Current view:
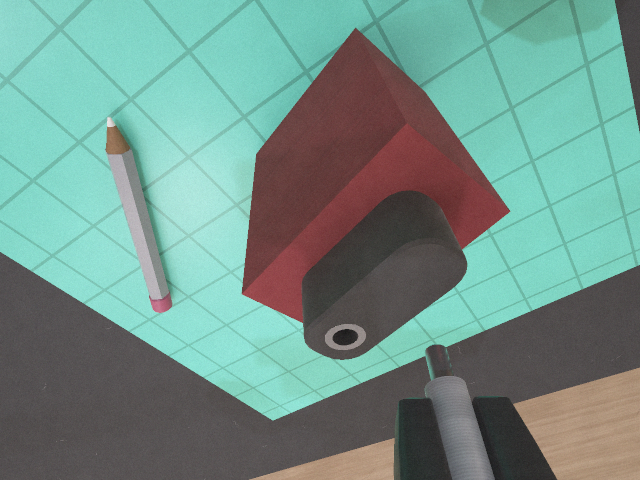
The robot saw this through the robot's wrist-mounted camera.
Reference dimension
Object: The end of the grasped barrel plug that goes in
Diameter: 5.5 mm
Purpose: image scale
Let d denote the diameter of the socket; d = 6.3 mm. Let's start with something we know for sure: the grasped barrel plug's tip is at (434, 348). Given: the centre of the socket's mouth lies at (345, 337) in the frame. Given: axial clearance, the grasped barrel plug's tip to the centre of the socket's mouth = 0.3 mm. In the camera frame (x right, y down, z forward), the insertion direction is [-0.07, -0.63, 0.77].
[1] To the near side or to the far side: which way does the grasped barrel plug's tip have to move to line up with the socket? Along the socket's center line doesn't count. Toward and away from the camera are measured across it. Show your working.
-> Tip at (434, 348), socket at (345, 337)
Gap along the axis ≈ 0.3 mm
Pushed straight in, it lands at (434, 347)
Its miss has a component of 28.3 px to the far side
Scale that way ≈ 2.44 px/mm
Offset = 28.3 / 2.44 = 11.6 mm
So: Near side

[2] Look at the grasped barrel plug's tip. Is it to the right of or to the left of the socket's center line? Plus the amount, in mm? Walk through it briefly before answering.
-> Tip at (434, 348), socket at (345, 337)
Gap along the axis ≈ 0.3 mm
Pushed straight in, it lands at (434, 347)
Its miss has a component of 84.4 px right
Scale that way ≈ 4.06 px/mm
Offset = 84.4 / 4.06 = 20.8 mm
So: 20.8 mm right

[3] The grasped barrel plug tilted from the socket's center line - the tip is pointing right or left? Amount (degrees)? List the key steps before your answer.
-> Tip at (434, 348)
30 mm back along its center line: (467, 473)
If it were straight, that would be at (476, 473)
The difference has a component of 8.9 px left
At about 5.13 px/mm, that's 8.9 / 5.13 = 1.7 mm
Its tail end leans asin(1.7 / 30) = 3° that way, so its tip points right
So: 3° right
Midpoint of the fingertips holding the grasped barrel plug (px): (449, 407)
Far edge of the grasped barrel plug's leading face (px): (435, 352)
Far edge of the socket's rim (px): (348, 344)
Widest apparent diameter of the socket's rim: 26 px
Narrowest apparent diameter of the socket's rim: 16 px
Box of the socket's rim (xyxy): [332, 328, 358, 345]
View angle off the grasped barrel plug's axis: 55°
